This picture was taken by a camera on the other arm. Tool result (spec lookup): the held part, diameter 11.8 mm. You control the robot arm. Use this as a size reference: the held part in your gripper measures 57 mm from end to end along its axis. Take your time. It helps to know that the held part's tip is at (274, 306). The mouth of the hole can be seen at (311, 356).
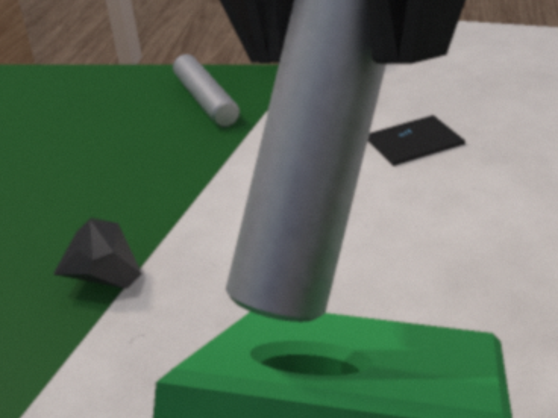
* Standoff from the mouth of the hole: 6.9 mm
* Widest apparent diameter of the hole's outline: 100 px
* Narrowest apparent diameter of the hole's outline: 27 px
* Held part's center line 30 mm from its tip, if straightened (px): (296, 46)
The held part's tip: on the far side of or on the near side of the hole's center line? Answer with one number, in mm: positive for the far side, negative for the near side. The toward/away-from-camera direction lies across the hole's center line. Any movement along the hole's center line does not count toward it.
-5.4
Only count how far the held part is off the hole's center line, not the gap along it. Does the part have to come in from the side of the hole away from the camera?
No
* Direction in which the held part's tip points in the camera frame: [-0.24, 0.97, 0.03]
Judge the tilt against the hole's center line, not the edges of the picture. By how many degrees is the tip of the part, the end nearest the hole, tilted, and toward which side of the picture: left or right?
8.7° to the left
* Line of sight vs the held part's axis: 75.0°
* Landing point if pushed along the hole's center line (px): (269, 366)
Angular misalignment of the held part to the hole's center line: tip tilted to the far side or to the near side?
Far side
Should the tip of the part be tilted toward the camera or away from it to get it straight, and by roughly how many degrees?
Toward the camera, 2.9°
